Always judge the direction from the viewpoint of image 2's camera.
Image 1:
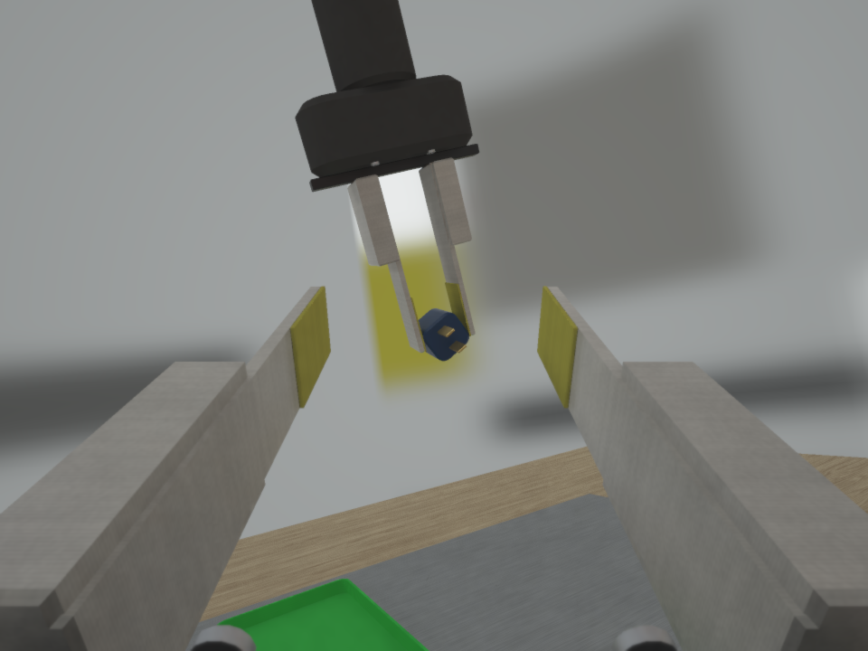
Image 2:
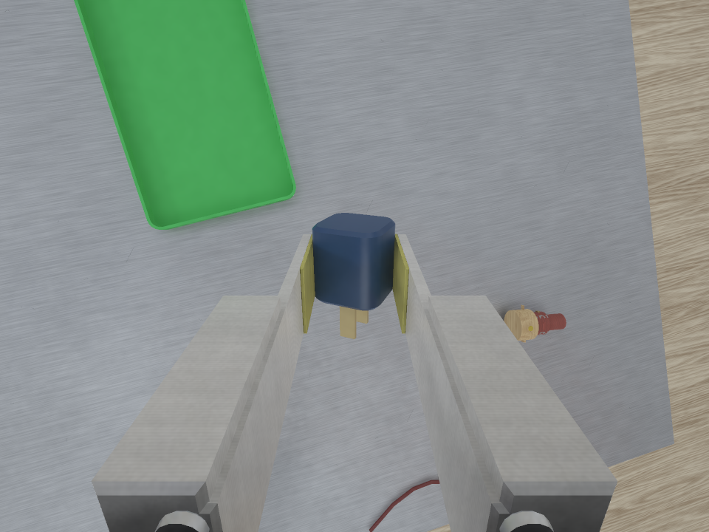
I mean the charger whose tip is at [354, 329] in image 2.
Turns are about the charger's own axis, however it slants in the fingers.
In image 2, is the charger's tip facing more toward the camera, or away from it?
Away
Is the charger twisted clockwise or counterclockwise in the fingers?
Clockwise
